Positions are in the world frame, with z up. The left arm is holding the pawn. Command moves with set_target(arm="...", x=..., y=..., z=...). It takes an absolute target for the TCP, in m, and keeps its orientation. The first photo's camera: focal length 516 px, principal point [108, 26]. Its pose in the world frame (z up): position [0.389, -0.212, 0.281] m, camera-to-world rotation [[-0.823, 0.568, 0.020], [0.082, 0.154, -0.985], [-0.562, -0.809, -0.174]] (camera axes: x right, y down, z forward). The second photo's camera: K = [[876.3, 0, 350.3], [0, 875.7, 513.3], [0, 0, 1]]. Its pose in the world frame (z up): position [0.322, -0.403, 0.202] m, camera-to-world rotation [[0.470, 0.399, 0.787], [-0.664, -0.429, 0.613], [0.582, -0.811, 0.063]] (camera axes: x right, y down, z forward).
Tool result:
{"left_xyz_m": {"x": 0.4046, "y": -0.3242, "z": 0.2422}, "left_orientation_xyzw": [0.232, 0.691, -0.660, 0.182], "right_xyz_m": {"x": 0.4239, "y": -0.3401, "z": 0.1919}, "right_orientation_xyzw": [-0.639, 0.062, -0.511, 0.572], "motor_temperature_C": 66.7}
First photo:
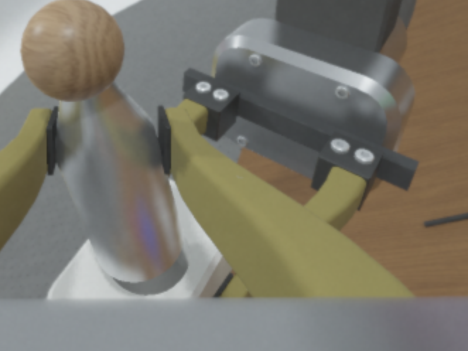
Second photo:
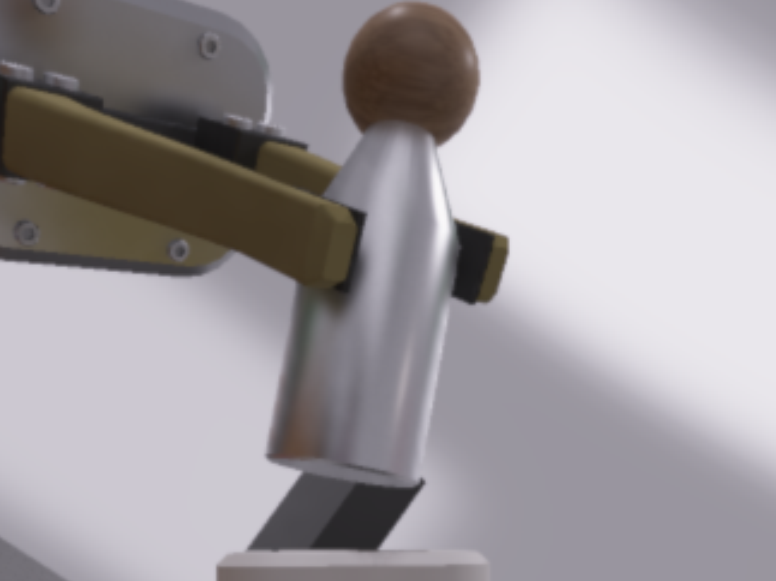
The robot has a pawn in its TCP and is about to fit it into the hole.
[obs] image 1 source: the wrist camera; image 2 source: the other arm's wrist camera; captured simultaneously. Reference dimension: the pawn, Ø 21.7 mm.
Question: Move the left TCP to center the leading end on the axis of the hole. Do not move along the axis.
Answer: set_target(arm="left", x=0.4024, y=-0.3268, z=0.2426)
